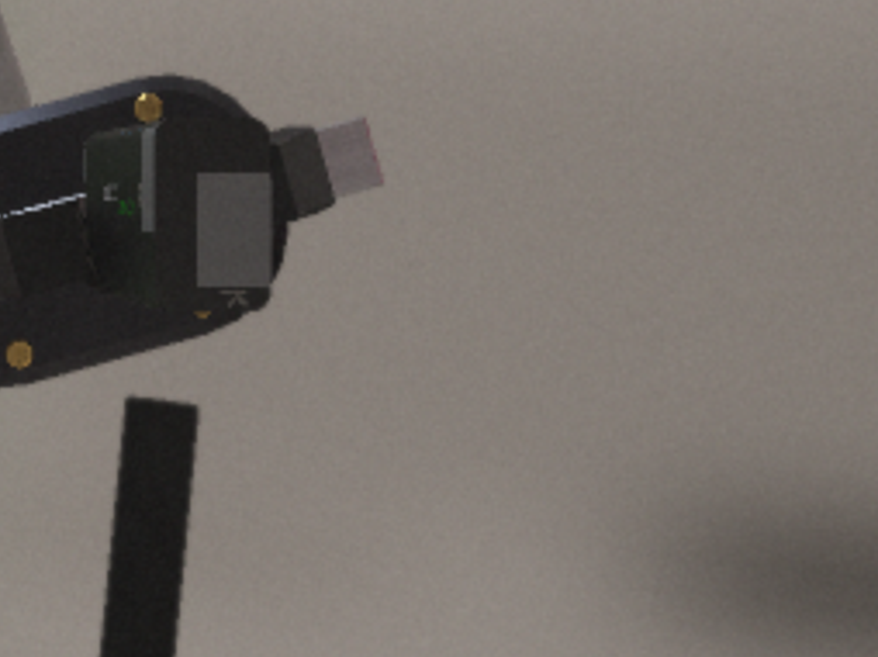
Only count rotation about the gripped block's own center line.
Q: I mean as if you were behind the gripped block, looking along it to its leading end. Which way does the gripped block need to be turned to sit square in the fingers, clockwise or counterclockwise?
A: Clockwise

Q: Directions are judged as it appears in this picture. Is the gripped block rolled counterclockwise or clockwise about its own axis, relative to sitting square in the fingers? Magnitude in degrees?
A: Clockwise, 15°

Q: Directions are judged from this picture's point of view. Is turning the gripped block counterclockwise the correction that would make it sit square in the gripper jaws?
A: Yes

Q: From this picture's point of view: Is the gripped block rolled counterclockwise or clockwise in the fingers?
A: Clockwise
